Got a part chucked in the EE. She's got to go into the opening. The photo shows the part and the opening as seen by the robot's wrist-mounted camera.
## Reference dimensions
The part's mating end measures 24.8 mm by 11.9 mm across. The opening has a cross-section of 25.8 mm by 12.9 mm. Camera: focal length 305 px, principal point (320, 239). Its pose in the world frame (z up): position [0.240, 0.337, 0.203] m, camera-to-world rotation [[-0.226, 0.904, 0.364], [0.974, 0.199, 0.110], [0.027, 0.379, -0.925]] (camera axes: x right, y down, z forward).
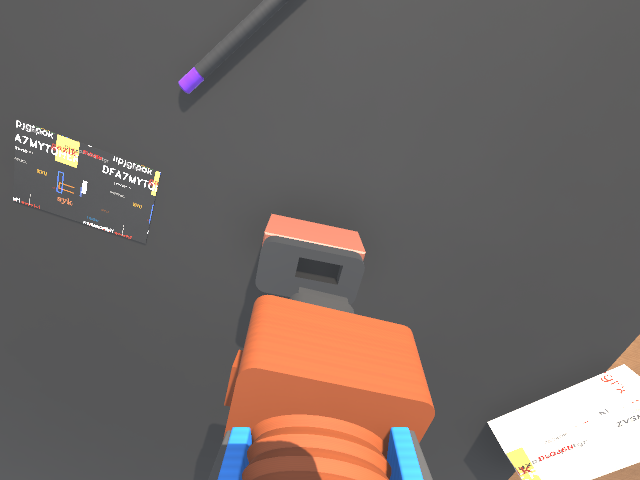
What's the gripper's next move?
Roll the part 2.0° counterclockwise, as seen from its tail end. Shift the part 2.8 mm closer to the camera. Then push it straight in.
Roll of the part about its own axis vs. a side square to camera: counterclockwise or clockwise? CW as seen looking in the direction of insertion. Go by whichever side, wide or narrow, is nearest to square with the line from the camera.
Clockwise
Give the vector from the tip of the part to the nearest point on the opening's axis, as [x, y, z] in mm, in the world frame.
[-2.7, -0.8, 0.0]
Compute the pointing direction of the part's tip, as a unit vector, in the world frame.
[0.00, 0.03, -1.00]
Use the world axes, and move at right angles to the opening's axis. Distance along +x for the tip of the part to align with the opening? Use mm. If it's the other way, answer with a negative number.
-2.7
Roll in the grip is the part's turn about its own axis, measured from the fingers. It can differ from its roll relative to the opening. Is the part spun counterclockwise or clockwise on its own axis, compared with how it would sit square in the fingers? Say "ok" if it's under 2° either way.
Clockwise
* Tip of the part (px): (320, 301)
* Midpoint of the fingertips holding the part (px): (320, 444)
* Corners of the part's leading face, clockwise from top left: (300, 286), (346, 297), (339, 315), (295, 305)
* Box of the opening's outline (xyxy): [294, 257, 343, 284]
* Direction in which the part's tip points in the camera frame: [0.00, -0.37, 0.93]
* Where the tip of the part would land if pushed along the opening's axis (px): (319, 275)
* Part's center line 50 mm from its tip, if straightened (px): (324, 382)
